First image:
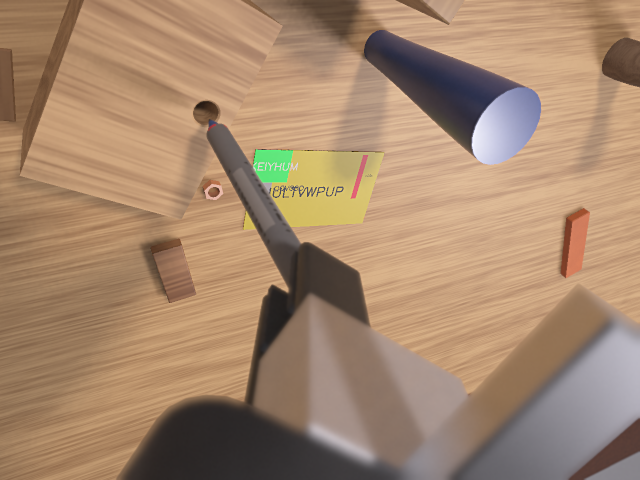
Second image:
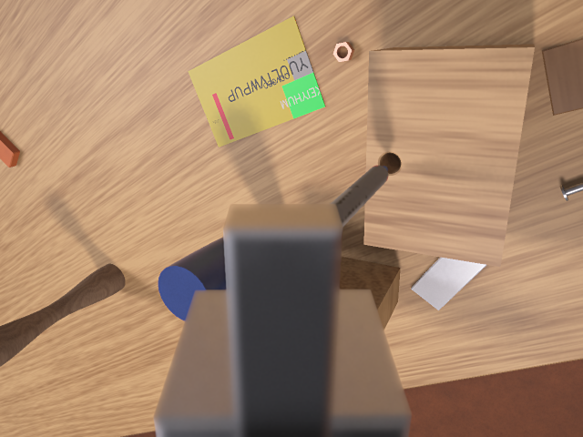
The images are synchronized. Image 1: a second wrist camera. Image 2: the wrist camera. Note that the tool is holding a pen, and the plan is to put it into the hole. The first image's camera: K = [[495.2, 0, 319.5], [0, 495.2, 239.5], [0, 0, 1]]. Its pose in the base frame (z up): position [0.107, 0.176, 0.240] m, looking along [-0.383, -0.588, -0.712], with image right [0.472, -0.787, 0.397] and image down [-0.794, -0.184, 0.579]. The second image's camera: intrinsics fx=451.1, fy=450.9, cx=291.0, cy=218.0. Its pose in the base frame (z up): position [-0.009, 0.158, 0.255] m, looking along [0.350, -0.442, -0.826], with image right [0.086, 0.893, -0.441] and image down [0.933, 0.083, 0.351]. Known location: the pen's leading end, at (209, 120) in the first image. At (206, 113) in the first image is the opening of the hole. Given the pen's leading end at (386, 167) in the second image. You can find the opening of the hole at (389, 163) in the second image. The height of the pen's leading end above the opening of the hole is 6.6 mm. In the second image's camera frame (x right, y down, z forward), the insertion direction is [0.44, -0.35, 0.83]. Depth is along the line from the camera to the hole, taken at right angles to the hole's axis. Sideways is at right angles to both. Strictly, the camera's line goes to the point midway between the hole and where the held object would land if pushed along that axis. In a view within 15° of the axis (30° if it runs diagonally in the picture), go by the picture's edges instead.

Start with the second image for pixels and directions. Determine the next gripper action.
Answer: It's lined up and straight, so guide it straight in.
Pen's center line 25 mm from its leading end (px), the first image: (225, 147)
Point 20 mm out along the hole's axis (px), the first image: (218, 134)
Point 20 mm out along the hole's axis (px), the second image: (378, 174)
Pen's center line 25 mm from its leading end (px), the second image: (371, 182)
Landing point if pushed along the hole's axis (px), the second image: (390, 163)
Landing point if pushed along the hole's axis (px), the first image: (205, 113)
